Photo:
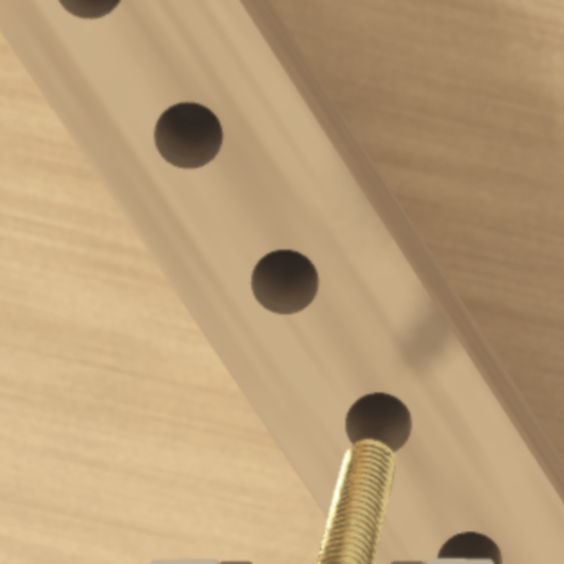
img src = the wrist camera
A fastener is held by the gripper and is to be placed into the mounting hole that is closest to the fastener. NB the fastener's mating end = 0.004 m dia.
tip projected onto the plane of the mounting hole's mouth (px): (368, 424)
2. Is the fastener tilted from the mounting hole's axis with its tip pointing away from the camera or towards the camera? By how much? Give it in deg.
7.3 deg towards
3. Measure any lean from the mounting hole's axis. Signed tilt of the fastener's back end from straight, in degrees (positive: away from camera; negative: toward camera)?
+7.3°
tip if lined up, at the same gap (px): (381, 460)
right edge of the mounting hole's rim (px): (412, 422)
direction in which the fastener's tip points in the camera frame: [0.15, -0.32, 0.94]
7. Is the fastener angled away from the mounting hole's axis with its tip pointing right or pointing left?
right
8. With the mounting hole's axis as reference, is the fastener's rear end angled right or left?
left
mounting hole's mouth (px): (378, 424)
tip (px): (371, 460)
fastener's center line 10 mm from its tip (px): (353, 531)
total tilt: 11.8 deg
